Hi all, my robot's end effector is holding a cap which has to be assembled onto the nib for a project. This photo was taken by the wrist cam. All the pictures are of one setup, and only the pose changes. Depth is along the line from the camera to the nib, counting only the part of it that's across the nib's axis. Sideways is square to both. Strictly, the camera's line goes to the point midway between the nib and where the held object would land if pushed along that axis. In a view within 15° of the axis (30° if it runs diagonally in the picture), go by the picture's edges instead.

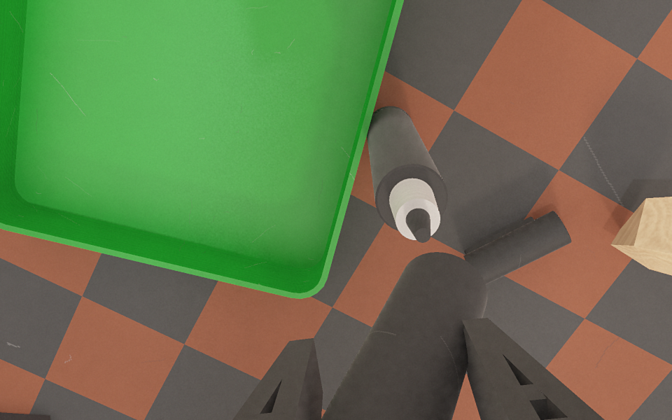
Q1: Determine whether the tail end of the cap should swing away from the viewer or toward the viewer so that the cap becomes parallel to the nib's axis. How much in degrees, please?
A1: 0 degrees
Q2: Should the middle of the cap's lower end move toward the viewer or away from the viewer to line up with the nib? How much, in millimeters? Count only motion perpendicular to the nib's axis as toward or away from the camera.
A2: away, 1.8 mm
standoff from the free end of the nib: 30.3 mm

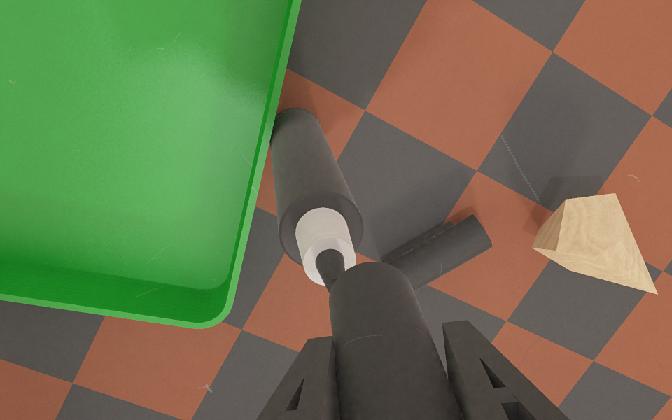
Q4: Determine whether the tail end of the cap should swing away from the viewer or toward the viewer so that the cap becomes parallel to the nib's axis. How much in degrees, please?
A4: away, 3 degrees
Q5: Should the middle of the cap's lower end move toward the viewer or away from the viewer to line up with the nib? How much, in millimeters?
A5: toward, 2.0 mm
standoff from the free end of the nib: 4.9 mm

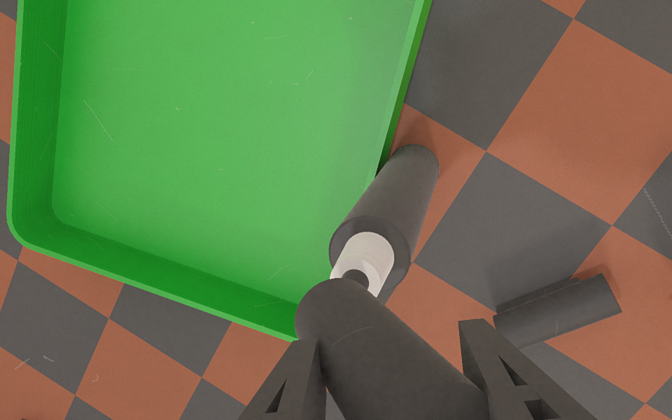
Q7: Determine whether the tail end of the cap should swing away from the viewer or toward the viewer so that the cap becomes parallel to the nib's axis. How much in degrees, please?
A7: away, 20 degrees
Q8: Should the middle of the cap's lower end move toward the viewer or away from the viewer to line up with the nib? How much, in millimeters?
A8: away, 0.2 mm
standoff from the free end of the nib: 6.7 mm

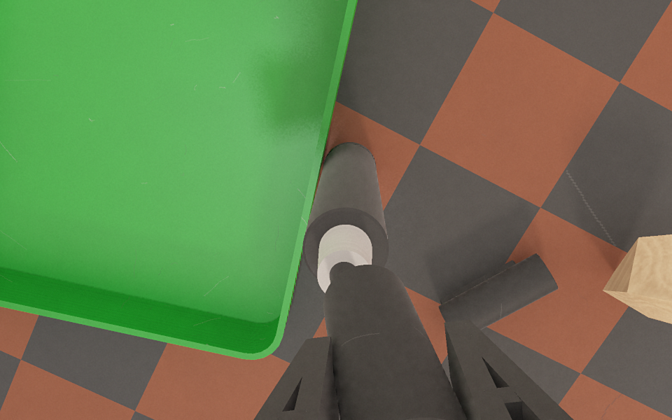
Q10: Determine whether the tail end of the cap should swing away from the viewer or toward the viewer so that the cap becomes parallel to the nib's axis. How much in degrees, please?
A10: toward, 3 degrees
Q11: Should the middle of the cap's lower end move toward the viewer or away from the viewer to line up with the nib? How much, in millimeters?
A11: toward, 0.7 mm
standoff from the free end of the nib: 1.1 mm

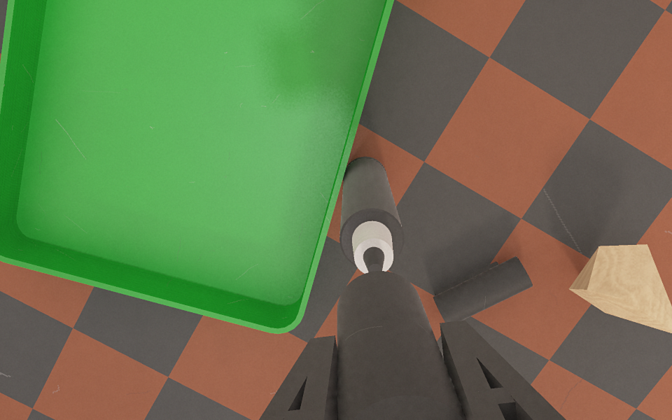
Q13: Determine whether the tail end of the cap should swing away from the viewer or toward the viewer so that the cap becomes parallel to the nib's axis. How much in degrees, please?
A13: away, 2 degrees
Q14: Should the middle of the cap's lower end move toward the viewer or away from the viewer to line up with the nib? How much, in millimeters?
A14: away, 8.7 mm
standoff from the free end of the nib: 43.9 mm

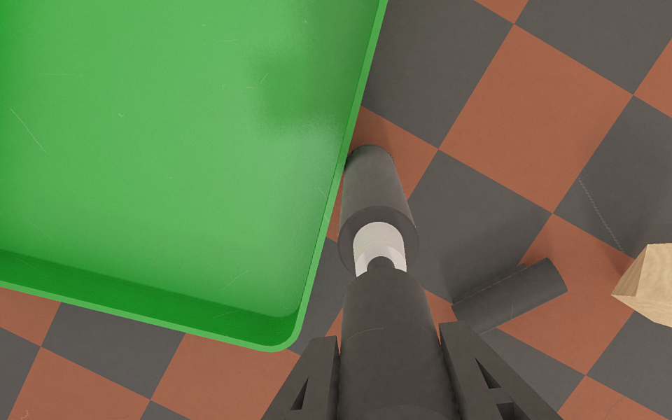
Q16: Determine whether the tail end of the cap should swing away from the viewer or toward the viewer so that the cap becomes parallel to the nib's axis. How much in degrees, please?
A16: 0 degrees
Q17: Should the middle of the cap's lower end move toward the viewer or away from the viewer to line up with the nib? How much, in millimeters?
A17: 0.0 mm
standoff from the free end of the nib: 8.2 mm

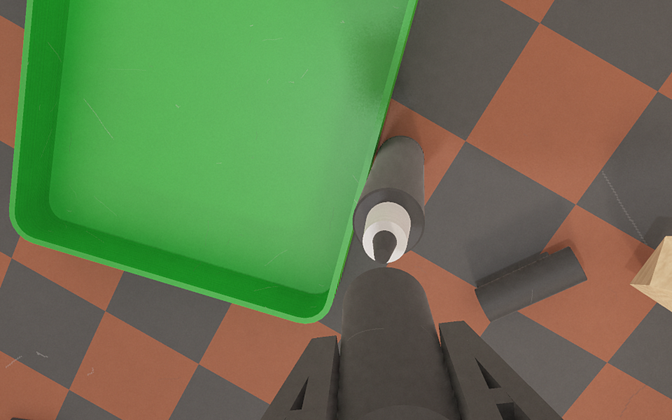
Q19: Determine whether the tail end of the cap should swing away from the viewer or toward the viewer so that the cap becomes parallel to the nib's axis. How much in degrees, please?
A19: away, 1 degree
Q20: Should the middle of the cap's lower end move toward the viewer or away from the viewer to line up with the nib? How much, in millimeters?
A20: away, 0.9 mm
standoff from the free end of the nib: 27.4 mm
